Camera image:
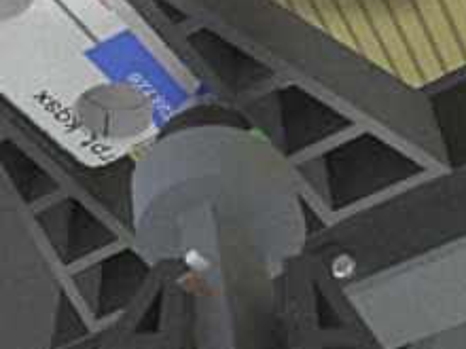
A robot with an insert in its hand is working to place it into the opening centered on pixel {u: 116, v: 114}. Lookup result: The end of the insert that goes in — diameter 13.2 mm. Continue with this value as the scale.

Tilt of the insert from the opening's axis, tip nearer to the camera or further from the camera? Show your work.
Tip at (199, 109)
30 mm back along its center line: (222, 235)
If it were straight, that would be at (205, 241)
The difference has a component of 5.3 px nearer to the camera
At about 3.96 px/mm, that's 5.3 / 3.96 = 1.3 mm
Its rear end leans asin(1.3 / 30) = 2° that way, so its tip points further from the camera
Answer: further
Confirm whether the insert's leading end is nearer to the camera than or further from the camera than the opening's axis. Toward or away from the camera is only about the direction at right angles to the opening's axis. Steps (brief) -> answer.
Tip at (199, 109), opening at (116, 114)
Gap along the axis ≈ 2.1 mm
Pushed straight in, it lands at (199, 101)
Its miss has a component of 13.3 px nearer to the camera
Scale that way ≈ 3.91 px/mm
Offset = 13.3 / 3.91 = 3.4 mm
Answer: nearer
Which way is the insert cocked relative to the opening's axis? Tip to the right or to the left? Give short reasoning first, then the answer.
Tip at (199, 109)
30 mm back along its center line: (222, 235)
If it were straight, that would be at (205, 241)
The difference has a component of 16.4 px to the right
At about 6.38 px/mm, that's 16.4 / 6.38 = 2.6 mm
Its rear end leans asin(2.6 / 30) = 5° that way, so its tip points to the left
Answer: left
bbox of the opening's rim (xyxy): [76, 85, 155, 141]
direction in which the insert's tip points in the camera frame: [-0.17, -0.64, 0.75]
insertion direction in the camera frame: [-0.08, -0.68, 0.73]
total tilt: 6°
